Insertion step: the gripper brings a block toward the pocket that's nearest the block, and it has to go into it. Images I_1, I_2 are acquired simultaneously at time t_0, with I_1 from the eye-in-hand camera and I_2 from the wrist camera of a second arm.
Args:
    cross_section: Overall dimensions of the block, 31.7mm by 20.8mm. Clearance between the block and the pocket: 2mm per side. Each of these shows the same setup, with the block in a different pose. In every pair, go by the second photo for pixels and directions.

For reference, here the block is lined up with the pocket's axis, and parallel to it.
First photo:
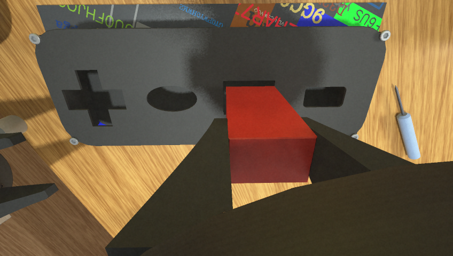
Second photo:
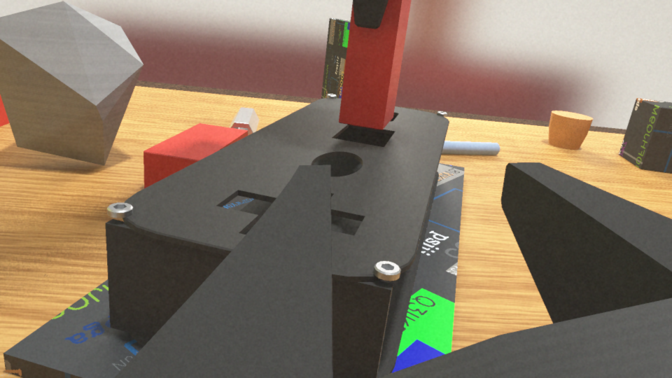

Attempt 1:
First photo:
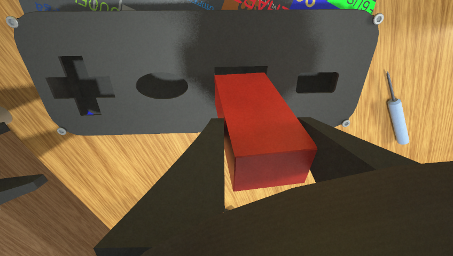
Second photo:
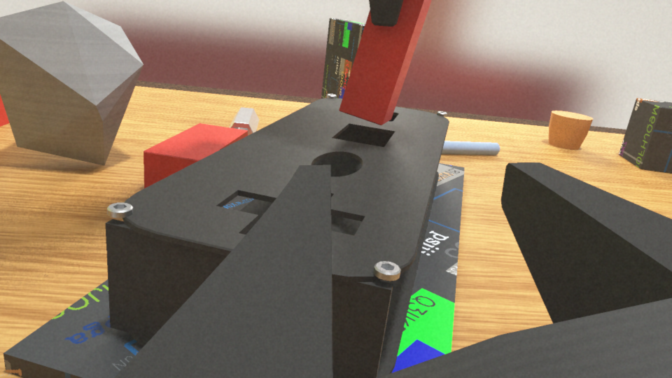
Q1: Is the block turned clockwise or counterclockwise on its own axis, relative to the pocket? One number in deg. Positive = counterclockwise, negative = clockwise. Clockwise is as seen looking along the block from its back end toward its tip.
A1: 0
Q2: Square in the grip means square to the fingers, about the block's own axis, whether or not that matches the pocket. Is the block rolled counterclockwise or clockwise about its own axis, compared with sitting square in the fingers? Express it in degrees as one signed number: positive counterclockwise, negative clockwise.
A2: -1
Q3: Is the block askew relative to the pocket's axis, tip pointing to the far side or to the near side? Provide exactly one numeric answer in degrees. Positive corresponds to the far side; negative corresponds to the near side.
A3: -4
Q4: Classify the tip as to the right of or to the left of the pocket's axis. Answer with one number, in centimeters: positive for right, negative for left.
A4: -0.1
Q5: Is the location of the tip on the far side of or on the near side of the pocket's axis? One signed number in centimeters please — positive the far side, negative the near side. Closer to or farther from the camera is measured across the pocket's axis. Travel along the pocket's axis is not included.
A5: -0.2
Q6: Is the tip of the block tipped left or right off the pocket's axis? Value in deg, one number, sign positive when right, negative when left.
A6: -10
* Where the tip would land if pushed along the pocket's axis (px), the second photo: [363, 135]

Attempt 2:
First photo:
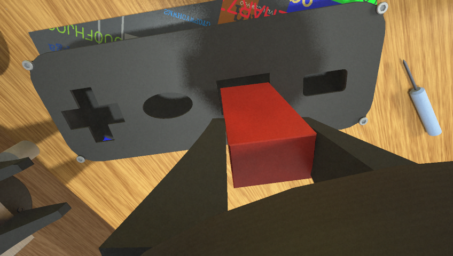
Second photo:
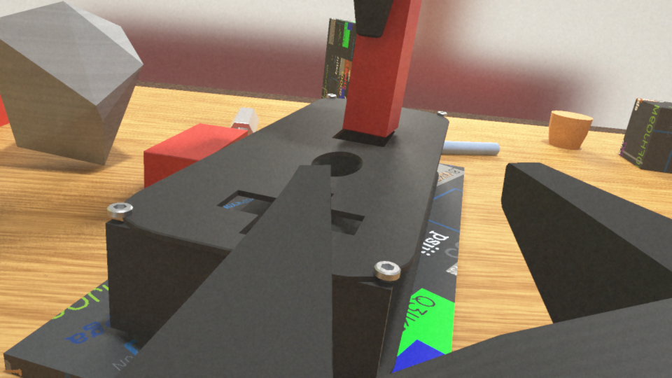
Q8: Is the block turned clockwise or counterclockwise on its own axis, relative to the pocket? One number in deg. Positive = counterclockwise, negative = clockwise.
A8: -2
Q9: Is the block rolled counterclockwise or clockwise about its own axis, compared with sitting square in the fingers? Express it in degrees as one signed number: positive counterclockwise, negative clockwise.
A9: 6
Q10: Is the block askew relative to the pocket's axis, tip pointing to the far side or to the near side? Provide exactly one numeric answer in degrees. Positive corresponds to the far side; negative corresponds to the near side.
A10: -3
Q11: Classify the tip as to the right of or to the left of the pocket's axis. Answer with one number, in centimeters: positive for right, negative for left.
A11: 0.3
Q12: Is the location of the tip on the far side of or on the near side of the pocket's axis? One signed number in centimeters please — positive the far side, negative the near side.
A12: -0.1
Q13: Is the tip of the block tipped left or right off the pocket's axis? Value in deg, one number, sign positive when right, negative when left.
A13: -2
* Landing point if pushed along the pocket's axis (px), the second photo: [370, 135]

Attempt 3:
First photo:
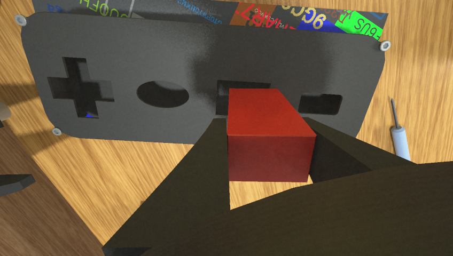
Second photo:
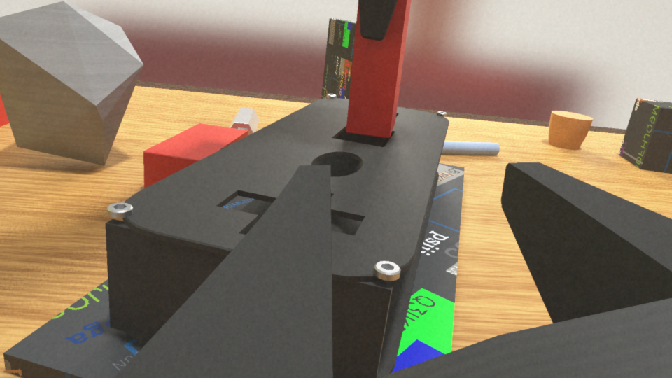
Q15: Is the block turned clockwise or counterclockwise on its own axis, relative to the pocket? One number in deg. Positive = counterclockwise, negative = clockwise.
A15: 4
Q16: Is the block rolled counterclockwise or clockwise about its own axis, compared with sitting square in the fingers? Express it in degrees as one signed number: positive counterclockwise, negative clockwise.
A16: 0
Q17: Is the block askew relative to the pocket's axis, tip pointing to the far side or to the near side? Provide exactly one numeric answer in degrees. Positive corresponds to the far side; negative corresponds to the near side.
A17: 1
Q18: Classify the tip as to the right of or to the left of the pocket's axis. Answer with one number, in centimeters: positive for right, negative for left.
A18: 0.3
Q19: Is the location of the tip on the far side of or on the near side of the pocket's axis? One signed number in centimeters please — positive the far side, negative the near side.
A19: 0.7
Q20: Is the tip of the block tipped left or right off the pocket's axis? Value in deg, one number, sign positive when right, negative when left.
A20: 1
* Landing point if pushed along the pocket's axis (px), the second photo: [371, 132]

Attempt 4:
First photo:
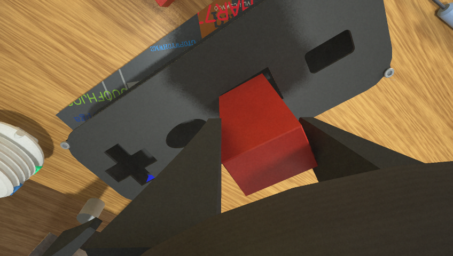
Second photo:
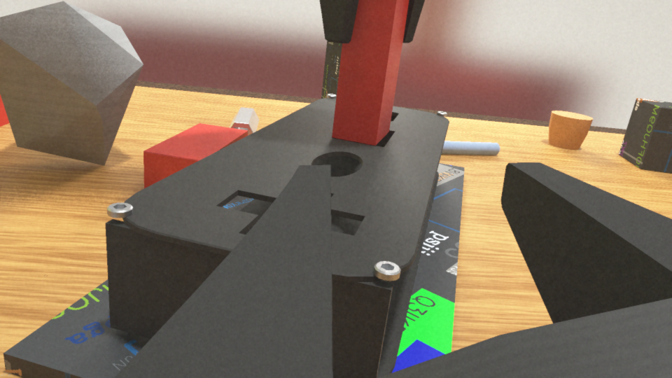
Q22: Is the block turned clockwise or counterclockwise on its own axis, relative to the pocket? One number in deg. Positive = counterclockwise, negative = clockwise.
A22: -2
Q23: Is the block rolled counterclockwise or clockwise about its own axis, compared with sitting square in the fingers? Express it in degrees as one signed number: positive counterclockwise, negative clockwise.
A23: 29
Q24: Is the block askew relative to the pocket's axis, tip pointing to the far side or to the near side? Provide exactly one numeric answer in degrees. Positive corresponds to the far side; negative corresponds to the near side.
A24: 0
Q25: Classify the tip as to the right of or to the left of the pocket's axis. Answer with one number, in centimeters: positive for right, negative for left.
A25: -0.2
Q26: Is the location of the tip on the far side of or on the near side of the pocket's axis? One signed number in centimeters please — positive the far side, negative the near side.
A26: -0.3
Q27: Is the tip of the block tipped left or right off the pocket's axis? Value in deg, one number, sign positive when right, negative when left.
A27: 0
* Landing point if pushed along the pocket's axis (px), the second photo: [361, 135]

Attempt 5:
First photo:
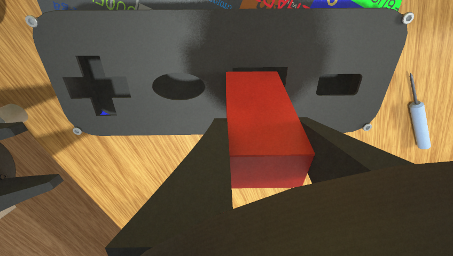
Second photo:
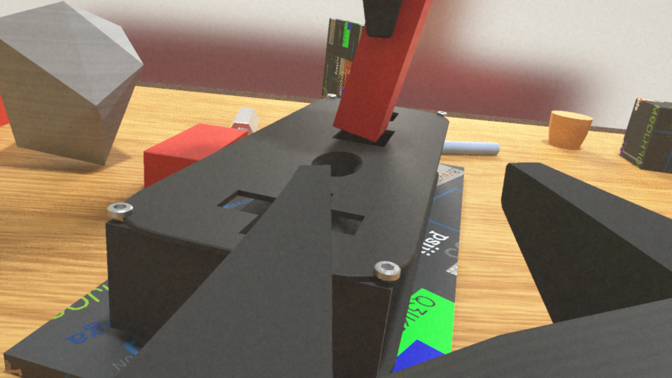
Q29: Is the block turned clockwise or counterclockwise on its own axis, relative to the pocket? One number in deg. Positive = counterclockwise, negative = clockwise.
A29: 0
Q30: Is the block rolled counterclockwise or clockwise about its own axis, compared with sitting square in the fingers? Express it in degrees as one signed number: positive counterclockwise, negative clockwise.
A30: 0
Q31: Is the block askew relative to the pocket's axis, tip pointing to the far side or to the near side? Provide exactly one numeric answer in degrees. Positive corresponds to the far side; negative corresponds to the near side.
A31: 2
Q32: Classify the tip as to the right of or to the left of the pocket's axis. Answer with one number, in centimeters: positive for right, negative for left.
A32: -0.2
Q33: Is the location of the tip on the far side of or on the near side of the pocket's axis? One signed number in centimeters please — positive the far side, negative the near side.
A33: -0.6
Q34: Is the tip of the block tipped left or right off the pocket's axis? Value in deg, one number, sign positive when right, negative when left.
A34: -11
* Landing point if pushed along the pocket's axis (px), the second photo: [359, 136]
